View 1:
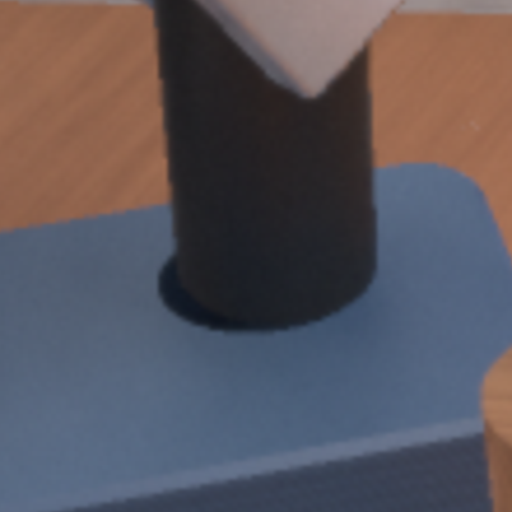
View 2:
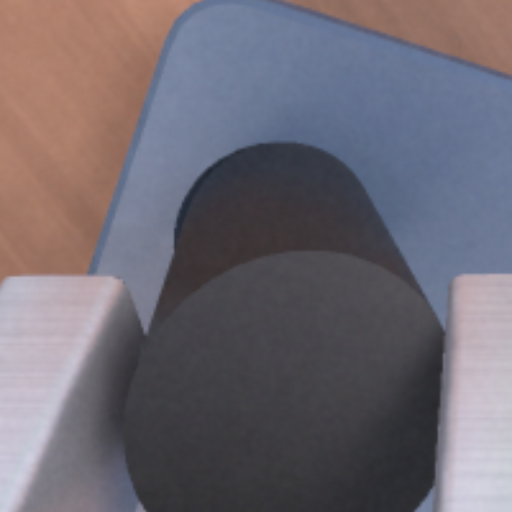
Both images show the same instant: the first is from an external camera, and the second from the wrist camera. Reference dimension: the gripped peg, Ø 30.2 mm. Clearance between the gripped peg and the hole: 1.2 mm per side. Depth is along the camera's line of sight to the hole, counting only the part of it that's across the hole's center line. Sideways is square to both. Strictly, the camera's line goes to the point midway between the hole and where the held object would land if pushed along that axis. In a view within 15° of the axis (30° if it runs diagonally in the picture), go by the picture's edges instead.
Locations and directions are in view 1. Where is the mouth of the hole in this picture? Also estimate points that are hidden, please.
[265, 274]
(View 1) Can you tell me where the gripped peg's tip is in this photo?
[277, 260]
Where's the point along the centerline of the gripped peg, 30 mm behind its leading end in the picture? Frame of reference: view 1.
[266, 98]
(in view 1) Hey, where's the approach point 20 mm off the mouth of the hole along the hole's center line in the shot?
[247, 159]
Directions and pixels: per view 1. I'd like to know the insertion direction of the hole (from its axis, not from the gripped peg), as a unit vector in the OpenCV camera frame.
[0.01, 0.75, 0.66]
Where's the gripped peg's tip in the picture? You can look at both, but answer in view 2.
[281, 235]
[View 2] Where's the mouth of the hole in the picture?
[275, 241]
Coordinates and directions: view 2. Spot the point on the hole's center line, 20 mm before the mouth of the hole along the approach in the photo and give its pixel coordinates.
[256, 281]
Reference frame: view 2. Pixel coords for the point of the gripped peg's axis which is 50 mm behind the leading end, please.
[293, 356]
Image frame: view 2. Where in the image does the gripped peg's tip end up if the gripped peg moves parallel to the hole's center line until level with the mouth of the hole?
[283, 230]
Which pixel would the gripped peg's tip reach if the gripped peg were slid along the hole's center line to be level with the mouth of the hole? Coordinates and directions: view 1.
[279, 274]
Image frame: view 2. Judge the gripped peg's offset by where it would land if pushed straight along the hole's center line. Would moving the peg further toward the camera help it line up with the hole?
No
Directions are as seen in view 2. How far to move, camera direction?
2 mm away from the camera.
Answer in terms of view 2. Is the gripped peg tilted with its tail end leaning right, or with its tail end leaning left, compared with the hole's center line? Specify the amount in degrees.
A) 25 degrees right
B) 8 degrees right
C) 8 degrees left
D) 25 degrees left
B
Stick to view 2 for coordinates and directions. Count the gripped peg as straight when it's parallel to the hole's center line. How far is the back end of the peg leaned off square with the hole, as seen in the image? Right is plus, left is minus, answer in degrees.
8°
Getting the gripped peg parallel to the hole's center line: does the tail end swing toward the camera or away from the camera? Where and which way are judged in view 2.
away
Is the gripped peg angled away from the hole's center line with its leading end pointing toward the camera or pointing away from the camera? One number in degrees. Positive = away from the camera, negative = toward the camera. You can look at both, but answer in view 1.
+8
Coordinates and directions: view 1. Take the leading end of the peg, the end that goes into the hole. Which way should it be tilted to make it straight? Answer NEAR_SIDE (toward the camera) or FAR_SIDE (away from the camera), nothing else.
NEAR_SIDE
